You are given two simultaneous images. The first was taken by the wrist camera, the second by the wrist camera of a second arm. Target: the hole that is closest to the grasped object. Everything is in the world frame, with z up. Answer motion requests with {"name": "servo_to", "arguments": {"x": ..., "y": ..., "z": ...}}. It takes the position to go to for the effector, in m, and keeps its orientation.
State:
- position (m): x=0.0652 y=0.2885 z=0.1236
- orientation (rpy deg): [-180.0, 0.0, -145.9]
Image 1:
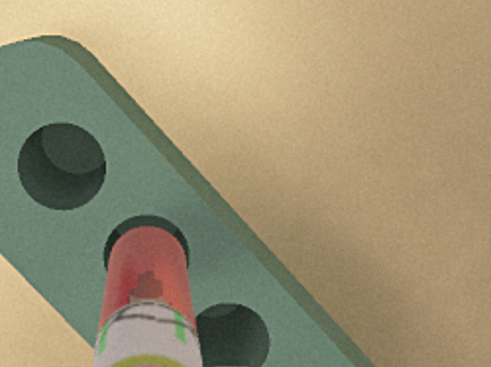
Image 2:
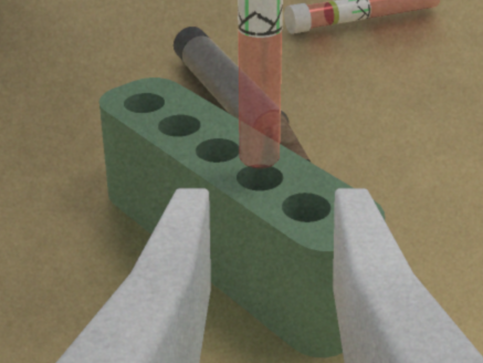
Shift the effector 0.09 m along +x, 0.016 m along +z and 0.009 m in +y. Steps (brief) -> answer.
Now at x=0.0652 y=0.2885 z=0.1236
Move by x=0.0900 y=0.0090 z=0.0160
x: 0.0652 + 0.0900 = 0.1552
y: 0.2885 + 0.0090 = 0.2975
z: 0.1236 + 0.0160 = 0.1396
So: {"name": "servo_to", "arguments": {"x": 0.1552, "y": 0.2975, "z": 0.1396}}
